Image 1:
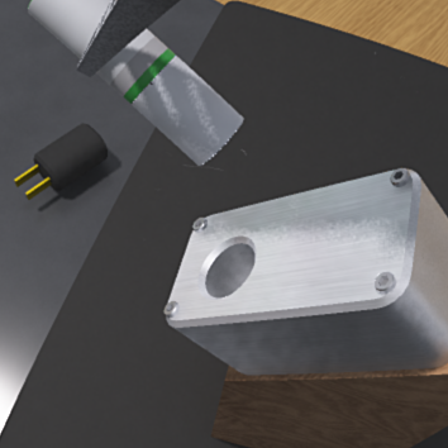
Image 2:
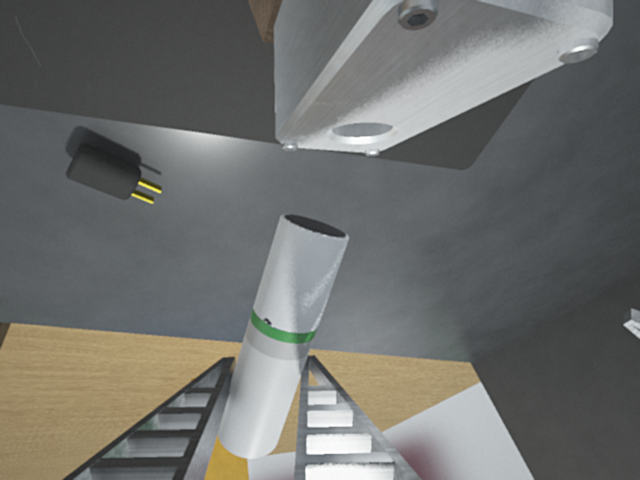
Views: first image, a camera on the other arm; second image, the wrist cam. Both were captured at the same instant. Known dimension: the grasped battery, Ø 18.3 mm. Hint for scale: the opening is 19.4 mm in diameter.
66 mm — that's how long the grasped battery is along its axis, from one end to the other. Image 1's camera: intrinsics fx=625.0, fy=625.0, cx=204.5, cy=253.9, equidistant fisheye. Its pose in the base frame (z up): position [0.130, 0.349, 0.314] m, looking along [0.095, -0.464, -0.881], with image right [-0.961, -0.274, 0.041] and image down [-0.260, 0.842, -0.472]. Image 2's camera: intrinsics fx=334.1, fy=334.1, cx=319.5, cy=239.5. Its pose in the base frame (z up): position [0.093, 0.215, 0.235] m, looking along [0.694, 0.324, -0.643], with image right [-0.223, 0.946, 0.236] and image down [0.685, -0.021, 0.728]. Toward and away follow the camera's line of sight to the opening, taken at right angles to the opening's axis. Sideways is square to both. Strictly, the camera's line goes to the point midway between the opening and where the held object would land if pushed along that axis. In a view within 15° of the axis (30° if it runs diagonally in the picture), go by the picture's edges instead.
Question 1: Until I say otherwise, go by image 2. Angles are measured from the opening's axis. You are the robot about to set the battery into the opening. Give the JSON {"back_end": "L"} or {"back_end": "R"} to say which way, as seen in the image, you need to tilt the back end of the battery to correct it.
{"back_end": "R"}

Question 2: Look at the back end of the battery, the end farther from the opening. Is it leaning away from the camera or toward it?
Away

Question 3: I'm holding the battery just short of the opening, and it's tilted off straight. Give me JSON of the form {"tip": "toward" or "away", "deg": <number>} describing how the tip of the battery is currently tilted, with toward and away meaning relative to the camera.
{"tip": "toward", "deg": 10}

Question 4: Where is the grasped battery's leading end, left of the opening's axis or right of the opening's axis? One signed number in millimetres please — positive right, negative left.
-13

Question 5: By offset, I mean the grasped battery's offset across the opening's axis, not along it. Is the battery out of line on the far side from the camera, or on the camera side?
On the camera side, 22 mm.

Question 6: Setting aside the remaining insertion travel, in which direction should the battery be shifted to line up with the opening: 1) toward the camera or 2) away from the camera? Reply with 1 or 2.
2

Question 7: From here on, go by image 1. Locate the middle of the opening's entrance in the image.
(226, 267)

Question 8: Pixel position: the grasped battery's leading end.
(221, 142)

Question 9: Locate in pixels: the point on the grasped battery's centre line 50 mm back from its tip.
(89, 22)

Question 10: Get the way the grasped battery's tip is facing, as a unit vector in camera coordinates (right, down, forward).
[0.73, 0.65, 0.22]

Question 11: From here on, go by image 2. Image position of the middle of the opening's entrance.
(361, 134)

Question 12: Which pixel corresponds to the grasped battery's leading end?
(315, 225)

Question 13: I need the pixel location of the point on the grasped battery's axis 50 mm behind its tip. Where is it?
(262, 389)

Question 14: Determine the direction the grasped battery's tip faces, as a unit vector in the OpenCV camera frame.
[0.31, -0.93, -0.20]

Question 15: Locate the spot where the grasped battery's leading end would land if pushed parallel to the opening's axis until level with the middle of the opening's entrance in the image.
(313, 109)

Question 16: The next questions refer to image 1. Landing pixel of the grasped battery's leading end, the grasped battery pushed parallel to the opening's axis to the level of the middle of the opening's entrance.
(281, 202)
